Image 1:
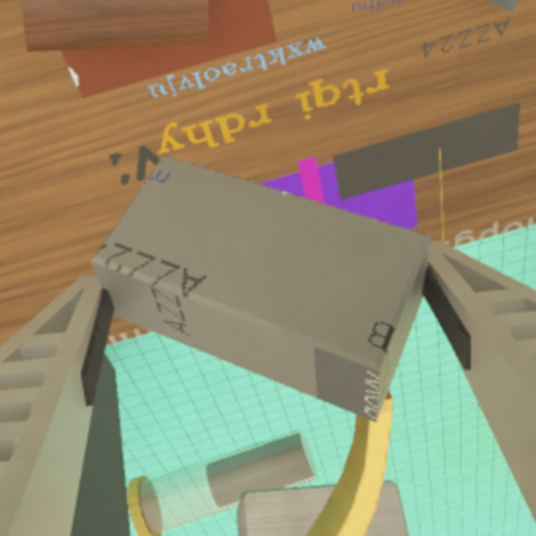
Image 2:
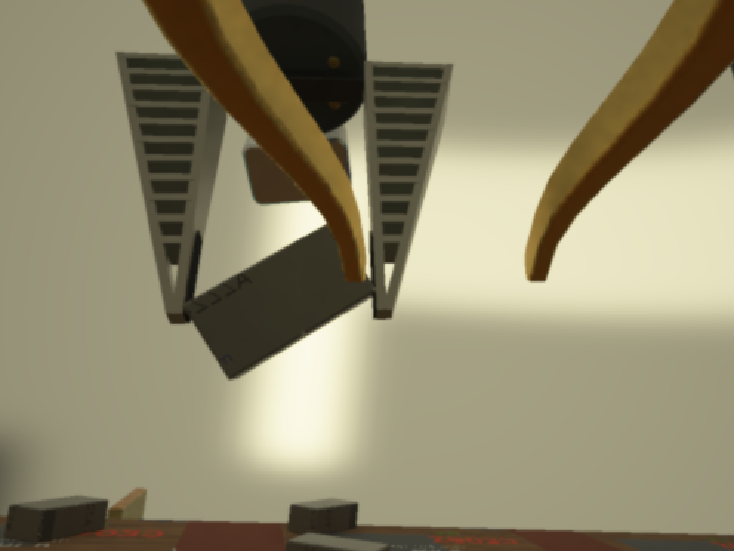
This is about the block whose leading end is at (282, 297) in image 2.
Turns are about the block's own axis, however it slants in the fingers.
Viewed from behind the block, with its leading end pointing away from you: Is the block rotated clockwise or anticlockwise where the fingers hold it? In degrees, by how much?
30° clockwise

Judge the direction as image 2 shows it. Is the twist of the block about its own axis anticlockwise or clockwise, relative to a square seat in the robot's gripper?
anticlockwise

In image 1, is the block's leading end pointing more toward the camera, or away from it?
away
